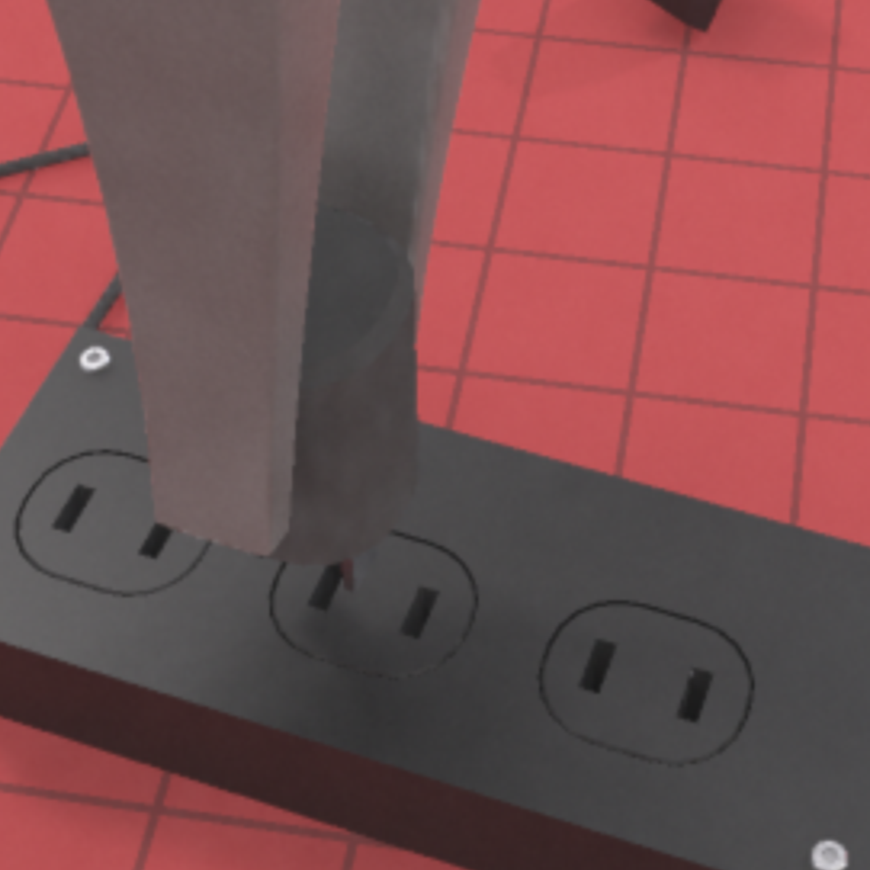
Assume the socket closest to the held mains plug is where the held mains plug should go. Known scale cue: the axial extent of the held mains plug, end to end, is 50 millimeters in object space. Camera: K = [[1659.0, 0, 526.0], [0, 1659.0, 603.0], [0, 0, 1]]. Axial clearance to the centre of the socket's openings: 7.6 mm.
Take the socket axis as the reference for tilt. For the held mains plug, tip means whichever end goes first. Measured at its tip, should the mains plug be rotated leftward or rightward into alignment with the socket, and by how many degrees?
Rightward, 2°
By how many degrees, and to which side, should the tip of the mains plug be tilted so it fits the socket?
2° to the right
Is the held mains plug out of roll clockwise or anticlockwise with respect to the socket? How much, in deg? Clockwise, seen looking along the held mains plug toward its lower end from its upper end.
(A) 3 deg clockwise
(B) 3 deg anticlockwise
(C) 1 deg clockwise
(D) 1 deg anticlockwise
A
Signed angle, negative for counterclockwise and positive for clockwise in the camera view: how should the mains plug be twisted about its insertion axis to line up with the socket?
-3°
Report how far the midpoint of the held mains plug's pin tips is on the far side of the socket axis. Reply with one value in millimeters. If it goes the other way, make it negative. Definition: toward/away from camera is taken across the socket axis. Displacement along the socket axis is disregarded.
2.7
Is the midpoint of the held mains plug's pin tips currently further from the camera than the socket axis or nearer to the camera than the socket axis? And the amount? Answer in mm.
2.7 mm further
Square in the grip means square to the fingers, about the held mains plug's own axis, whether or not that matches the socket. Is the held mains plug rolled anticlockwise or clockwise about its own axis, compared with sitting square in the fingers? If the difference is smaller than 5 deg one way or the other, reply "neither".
neither
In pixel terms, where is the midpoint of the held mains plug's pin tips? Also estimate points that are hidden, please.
[314, 556]
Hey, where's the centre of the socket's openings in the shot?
[373, 598]
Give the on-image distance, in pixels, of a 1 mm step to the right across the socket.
7.8
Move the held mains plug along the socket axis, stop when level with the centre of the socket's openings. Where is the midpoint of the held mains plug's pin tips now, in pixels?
[321, 589]
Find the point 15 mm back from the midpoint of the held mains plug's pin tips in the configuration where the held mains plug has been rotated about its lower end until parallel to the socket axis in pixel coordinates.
[301, 485]
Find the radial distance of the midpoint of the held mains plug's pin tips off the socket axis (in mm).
7.0
